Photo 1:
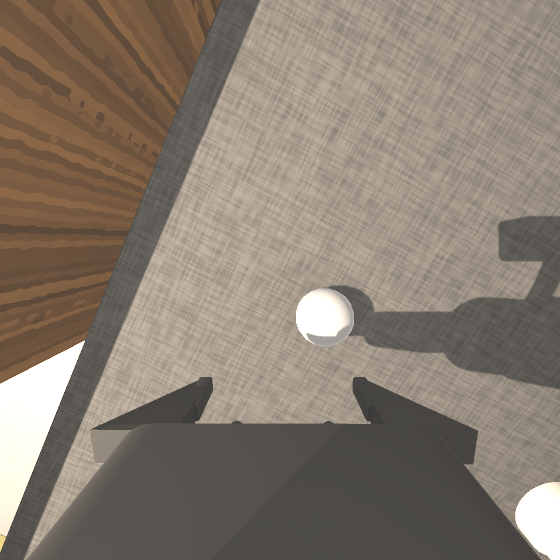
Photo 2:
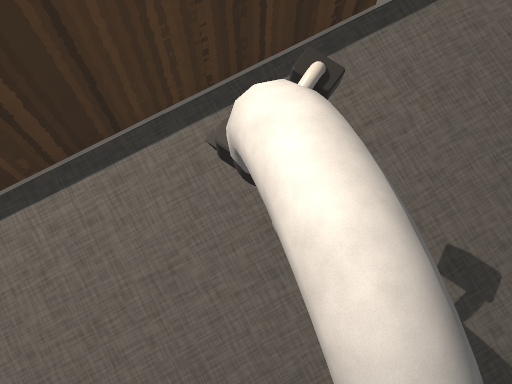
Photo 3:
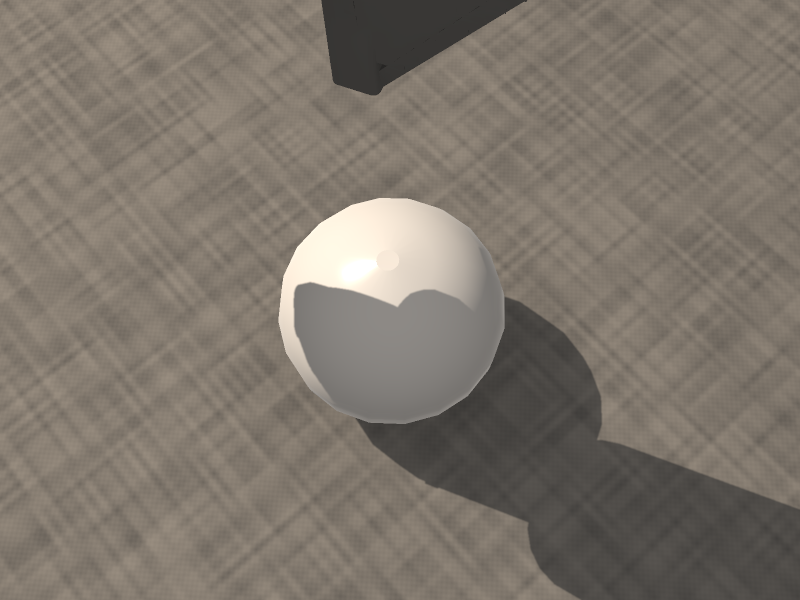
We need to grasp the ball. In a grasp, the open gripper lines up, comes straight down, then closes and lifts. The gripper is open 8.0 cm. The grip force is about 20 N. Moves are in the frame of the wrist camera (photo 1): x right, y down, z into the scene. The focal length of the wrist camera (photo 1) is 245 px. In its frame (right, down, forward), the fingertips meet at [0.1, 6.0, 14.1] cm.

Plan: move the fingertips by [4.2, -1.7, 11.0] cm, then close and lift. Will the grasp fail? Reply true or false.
false
